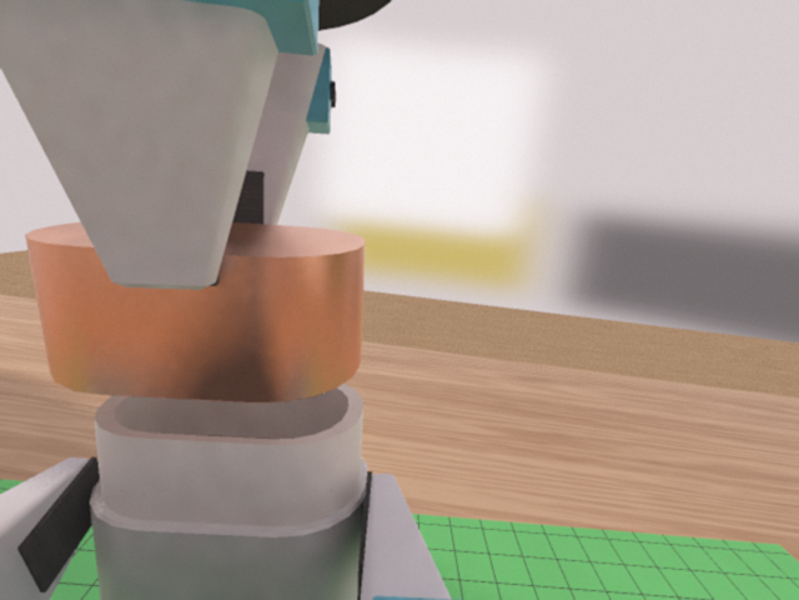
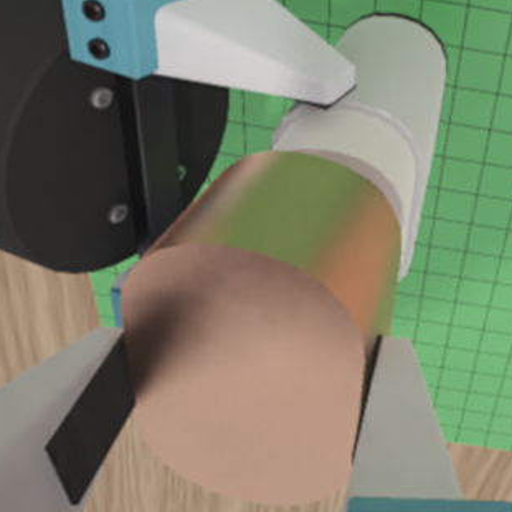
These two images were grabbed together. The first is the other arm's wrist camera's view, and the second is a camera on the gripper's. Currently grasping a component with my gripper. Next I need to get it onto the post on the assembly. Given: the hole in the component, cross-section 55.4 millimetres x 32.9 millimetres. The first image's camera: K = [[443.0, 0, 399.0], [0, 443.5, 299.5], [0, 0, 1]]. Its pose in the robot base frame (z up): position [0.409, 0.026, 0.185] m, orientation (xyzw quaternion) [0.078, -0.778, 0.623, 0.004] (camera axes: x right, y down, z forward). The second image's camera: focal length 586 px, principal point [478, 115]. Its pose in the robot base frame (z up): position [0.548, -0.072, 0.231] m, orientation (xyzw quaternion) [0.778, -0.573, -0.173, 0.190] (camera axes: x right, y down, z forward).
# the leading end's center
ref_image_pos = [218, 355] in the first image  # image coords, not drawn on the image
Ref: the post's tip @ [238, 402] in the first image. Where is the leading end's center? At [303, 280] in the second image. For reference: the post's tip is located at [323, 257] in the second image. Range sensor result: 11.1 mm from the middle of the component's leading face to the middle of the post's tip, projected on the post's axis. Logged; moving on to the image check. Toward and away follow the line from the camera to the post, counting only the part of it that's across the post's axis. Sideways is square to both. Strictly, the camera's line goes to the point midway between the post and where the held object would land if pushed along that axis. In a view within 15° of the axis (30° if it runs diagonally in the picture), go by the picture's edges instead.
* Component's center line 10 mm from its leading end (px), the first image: [216, 310]
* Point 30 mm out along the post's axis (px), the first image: [235, 267]
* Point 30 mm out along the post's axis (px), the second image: [276, 374]
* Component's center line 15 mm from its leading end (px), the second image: [271, 340]
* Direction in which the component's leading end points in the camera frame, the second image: [0.10, -0.45, 0.89]
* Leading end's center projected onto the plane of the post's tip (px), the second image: [318, 244]
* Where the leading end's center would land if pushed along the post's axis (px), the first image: [220, 404]

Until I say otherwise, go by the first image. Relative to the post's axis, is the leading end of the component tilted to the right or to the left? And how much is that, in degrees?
Right, 1°

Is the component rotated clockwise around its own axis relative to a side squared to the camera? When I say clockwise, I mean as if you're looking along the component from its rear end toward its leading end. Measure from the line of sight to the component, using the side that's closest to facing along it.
Yes

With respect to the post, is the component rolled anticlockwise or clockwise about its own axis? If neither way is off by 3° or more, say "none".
none

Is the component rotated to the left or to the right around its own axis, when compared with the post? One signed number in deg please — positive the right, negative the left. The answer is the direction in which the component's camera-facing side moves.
0

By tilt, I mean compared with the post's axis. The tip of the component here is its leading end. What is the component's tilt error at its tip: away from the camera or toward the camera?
The tip is off by 4° away from the camera.

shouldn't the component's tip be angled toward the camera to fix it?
yes

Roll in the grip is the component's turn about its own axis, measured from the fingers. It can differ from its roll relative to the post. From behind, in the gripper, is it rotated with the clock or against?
with
